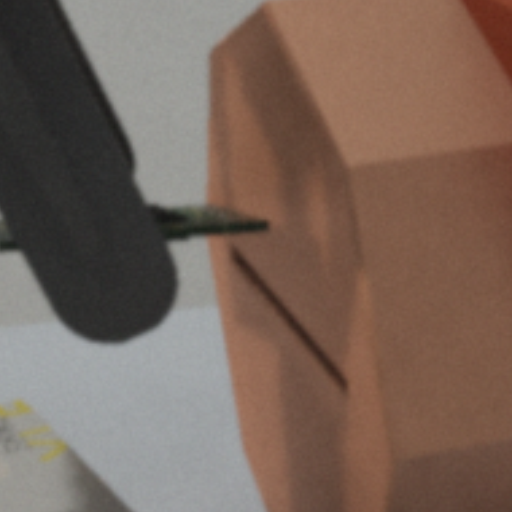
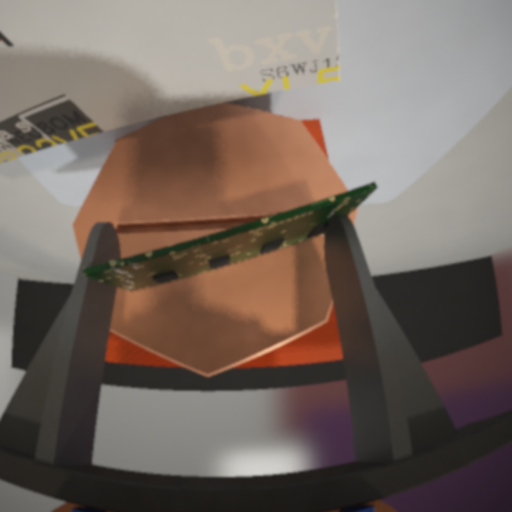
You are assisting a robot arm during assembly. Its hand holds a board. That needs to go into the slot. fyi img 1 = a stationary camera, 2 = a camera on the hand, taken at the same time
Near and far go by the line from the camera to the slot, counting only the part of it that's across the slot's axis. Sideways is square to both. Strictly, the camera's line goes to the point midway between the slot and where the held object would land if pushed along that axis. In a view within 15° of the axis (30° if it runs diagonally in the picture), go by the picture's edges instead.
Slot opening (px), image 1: (283, 315)
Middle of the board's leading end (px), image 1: (238, 216)
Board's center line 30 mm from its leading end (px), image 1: (39, 231)
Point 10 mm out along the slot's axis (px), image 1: (219, 326)
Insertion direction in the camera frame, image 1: [0.94, -0.16, 0.29]
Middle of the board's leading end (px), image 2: (233, 262)
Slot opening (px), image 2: (207, 223)
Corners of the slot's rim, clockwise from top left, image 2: (116, 223), (306, 211), (307, 221), (115, 232)
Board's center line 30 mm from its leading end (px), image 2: (237, 238)
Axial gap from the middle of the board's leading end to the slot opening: 3.7 mm
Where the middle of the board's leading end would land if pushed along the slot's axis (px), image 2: (234, 264)
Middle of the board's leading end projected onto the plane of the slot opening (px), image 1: (262, 212)
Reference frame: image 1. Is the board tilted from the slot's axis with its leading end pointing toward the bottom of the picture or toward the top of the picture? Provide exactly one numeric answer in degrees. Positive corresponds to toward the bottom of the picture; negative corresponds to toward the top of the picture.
4
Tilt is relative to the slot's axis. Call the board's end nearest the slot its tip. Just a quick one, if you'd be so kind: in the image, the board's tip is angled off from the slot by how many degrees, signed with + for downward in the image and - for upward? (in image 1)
+4°
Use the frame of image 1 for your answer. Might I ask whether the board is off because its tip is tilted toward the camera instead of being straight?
Yes
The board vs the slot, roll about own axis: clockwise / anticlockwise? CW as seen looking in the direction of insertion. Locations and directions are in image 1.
Anticlockwise
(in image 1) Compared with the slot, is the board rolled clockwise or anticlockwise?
Anticlockwise
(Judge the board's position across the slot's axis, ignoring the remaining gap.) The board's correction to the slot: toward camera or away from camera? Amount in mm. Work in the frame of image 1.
Toward camera, 2.8 mm.
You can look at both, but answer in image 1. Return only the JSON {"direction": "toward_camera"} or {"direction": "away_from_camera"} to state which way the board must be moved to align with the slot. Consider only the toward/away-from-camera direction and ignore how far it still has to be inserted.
{"direction": "toward_camera"}
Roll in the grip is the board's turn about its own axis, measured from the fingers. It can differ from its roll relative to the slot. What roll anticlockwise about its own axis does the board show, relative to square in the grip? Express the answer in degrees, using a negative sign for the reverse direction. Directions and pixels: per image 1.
15
